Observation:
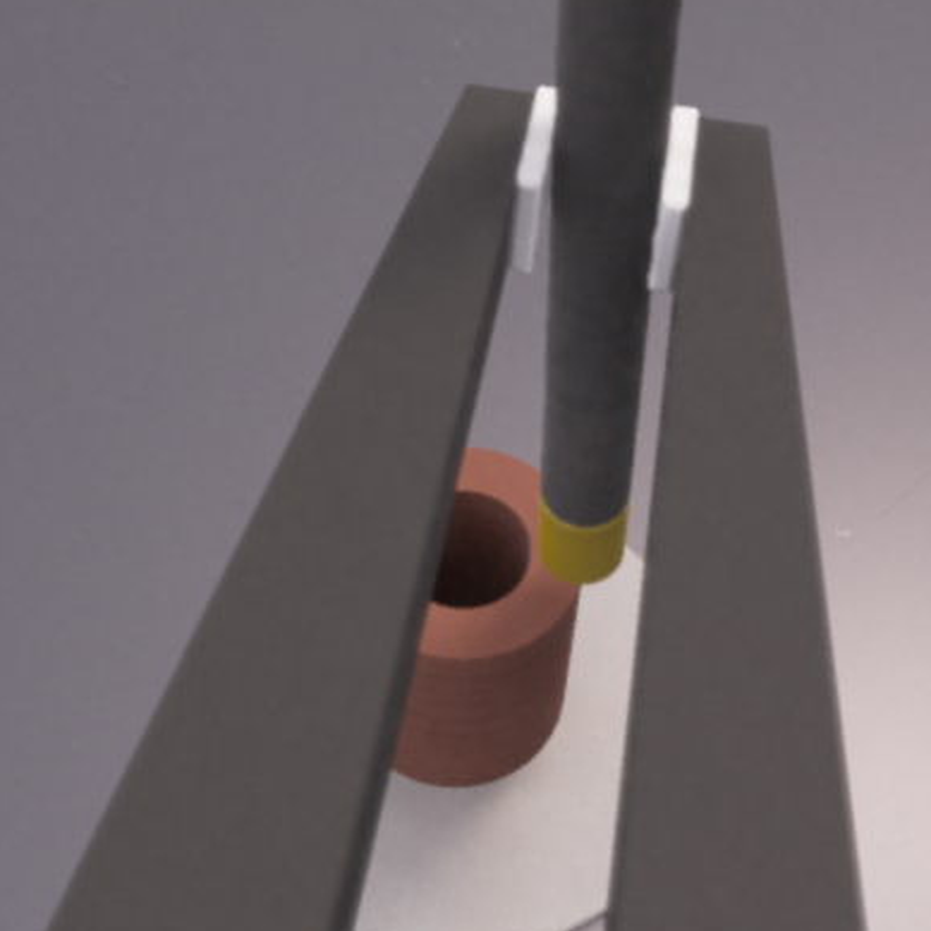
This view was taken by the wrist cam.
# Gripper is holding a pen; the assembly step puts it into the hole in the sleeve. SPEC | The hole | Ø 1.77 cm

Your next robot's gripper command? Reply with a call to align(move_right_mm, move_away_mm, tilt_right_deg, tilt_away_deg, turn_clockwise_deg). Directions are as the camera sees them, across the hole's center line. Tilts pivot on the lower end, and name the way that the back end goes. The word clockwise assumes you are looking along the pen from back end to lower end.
align(-14.9, 4.4, 2, 1, 0)
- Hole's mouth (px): x=463, y=548
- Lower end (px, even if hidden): x=581, y=551
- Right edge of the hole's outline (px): x=531, y=555
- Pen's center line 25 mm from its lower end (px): x=589, y=438
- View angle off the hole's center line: 31.1 degrees
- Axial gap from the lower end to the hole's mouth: 9.4 mm
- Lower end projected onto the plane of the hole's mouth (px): x=575, y=589
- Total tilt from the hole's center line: 2.4 degrees
